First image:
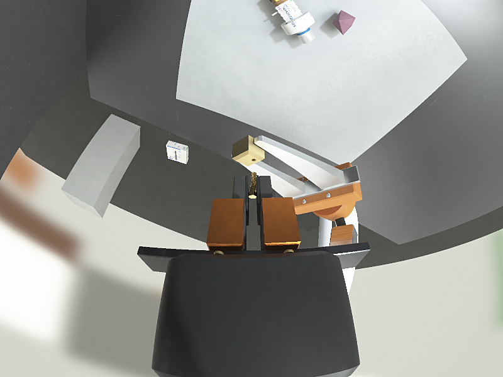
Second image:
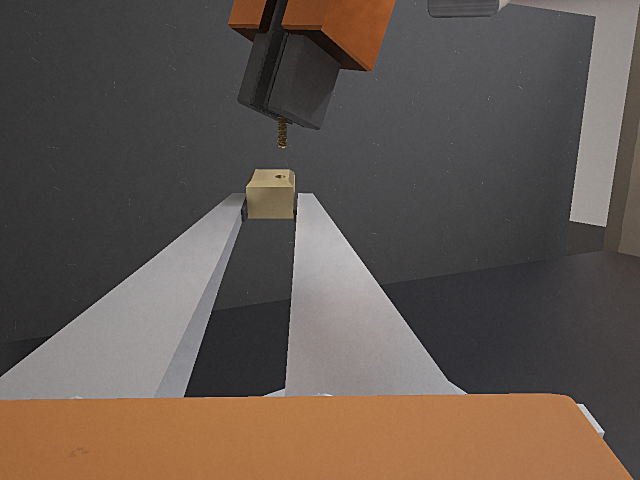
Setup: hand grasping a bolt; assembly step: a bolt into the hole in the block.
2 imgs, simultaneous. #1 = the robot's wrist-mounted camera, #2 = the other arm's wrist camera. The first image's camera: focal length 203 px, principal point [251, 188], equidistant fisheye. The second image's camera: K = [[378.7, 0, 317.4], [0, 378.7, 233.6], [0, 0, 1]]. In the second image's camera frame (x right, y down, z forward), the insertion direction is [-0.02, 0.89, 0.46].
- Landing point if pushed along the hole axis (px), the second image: [282, 175]
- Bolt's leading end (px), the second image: [282, 146]
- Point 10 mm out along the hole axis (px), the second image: [279, 152]
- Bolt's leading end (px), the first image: [254, 173]
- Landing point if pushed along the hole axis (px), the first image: [253, 159]
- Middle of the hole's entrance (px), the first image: [253, 160]

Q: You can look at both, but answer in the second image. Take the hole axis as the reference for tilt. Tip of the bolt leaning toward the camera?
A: Yes

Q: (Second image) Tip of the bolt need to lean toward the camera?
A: No
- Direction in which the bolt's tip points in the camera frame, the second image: [-0.06, 0.94, 0.33]

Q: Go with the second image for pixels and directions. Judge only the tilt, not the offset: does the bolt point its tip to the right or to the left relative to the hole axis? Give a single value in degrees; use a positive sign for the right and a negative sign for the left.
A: -3
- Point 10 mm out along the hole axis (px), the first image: [254, 171]
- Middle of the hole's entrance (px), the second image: [280, 176]
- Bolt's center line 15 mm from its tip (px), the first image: [252, 190]
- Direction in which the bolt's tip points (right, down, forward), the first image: [0.06, -0.88, 0.47]
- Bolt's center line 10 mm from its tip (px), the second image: [282, 120]
